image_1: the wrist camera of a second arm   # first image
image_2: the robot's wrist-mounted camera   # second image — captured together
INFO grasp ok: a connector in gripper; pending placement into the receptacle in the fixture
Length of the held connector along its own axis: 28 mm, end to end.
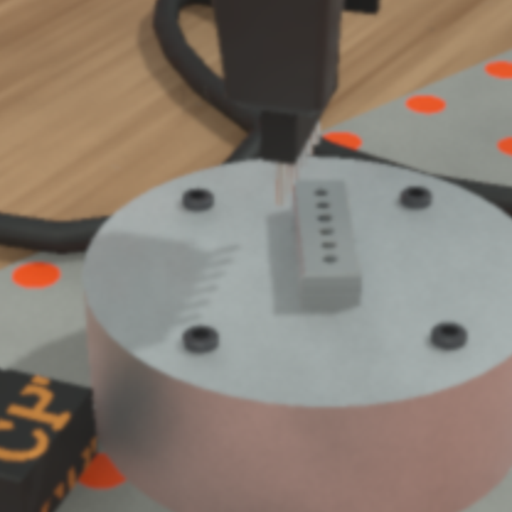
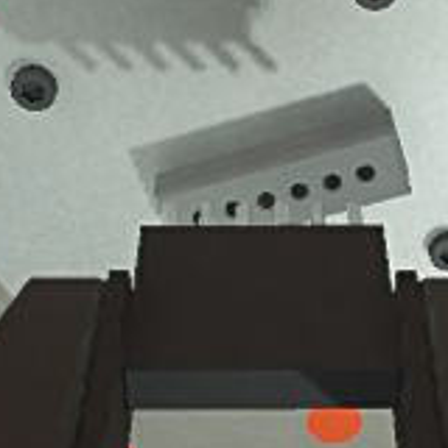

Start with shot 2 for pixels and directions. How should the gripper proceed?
Roll the connector 18 deg counterclockwise, as seen from its rear end. Move the connector 2.0 mm right and 3.5 mm away from the camera. Then push it straight in.
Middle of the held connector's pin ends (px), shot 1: (298,171)
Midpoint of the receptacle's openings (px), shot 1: (325,224)
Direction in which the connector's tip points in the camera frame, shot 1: [-0.01, 0.75, 0.66]
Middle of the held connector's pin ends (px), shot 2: (262,208)
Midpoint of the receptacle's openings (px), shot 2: (282,196)
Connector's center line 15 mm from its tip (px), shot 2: (262,295)
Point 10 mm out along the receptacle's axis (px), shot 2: (283,248)
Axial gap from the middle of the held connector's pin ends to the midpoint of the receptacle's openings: 8.3 mm
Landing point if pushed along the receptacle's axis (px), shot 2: (263,166)
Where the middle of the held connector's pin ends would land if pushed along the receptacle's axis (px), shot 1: (296,227)
